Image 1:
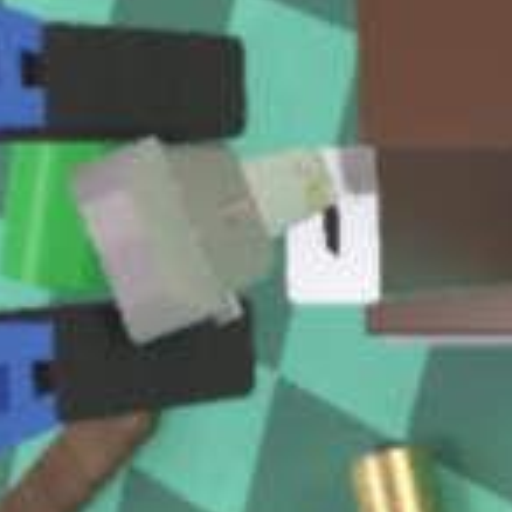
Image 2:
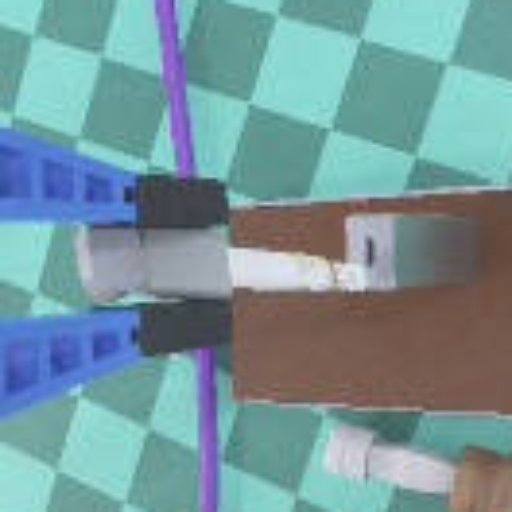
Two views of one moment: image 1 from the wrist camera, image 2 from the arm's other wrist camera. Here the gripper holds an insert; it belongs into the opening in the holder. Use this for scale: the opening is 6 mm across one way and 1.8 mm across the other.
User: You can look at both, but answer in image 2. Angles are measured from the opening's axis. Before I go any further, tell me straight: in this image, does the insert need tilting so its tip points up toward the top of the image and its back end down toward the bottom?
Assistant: Yes
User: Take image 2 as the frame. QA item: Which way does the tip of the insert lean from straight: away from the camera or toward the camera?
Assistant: The tip leans 18° toward the camera.
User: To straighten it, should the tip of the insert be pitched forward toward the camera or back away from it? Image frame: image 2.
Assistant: The tip should be pitched back away from the camera.
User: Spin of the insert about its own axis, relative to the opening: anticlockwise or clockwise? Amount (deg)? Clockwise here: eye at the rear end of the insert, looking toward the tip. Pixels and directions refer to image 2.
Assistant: 18° anticlockwise
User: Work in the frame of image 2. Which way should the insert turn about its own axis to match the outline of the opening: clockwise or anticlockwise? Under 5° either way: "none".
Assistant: Clockwise
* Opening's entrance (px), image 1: [331, 225]
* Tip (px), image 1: [325, 175]
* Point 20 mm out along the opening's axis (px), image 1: [210, 230]
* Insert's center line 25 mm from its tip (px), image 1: [257, 200]
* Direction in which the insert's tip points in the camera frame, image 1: [0.28, -0.16, 0.95]
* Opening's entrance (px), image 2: [370, 252]
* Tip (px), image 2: [363, 276]
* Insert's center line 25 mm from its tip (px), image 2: [261, 269]
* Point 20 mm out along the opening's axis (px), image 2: [319, 253]
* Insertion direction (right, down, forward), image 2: [0.57, -0.07, 0.82]
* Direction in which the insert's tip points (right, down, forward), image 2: [0.80, 0.02, 0.60]
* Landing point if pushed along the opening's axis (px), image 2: [367, 276]
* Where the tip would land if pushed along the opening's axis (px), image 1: [335, 175]
